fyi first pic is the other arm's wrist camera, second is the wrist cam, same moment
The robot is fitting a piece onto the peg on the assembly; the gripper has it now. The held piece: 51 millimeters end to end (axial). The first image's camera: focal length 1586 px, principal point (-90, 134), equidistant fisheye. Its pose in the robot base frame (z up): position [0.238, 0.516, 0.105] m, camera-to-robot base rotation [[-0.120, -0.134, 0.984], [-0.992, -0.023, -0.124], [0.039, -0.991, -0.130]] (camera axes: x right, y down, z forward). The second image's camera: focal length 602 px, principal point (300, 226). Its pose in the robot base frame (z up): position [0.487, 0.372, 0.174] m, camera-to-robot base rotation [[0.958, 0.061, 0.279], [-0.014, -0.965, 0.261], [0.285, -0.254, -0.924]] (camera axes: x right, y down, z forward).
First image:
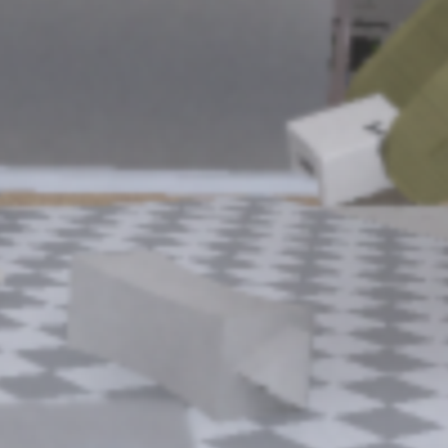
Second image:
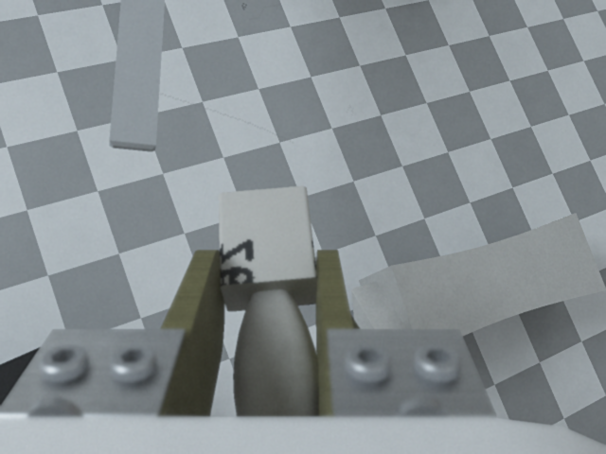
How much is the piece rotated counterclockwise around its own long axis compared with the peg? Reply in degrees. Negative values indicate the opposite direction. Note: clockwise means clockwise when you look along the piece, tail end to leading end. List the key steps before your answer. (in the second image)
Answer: Across its leading end, its midline runs from (221, 208) to (306, 201)
Matched to the peg, that would run from (221, 201) to (305, 208)
So it's rolled about 17° counterclockwise
Answer: 17

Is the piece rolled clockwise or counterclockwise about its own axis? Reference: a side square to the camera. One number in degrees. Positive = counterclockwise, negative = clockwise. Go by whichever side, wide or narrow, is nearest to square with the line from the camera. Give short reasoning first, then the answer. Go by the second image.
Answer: Across its leading end, its midline runs from (221, 208) to (306, 201)
Square to the camera, that would run from (221, 207) to (306, 201)
So it's rolled about 1° counterclockwise
Answer: 1

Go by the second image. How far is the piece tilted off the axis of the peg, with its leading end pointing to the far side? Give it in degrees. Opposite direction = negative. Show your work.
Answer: If it were straight, the piece would be seen about 73° from end-on
It's seen about 55° from end-on
Its tail end leans 73 - 55 = 18° to the near side, so its leading end points to the far side
Answer: 18

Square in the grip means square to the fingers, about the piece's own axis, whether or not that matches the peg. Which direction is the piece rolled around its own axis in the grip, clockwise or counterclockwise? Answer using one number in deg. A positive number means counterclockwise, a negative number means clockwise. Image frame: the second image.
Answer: 1

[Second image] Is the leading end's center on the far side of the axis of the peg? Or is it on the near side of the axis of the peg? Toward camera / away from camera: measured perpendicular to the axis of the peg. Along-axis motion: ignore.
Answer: far side

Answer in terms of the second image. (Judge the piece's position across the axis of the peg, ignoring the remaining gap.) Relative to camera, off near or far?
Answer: Far

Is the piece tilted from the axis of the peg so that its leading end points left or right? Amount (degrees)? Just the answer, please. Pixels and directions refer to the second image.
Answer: left, 2°

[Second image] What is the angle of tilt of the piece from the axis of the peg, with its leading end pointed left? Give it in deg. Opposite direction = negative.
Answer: 2
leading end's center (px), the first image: (305, 165)
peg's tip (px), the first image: (310, 184)
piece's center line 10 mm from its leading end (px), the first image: (354, 149)
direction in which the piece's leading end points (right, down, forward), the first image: [-0.96, 0.28, -0.07]
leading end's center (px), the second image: (264, 204)
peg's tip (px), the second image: (132, 148)
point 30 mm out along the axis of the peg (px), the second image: (120, 309)
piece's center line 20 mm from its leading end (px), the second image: (270, 297)
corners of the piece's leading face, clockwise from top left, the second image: (217, 192), (306, 184), (306, 216), (224, 223)
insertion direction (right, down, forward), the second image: [-0.01, -0.96, 0.26]
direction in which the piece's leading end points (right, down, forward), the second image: [-0.09, -0.84, 0.53]
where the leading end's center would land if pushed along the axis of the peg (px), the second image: (264, 163)
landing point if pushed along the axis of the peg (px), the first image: (262, 164)
